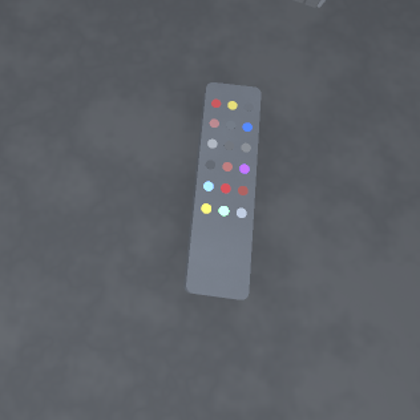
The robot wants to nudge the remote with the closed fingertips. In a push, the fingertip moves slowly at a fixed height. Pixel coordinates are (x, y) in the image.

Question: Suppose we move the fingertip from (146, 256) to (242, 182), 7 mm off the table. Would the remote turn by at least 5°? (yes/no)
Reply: yes
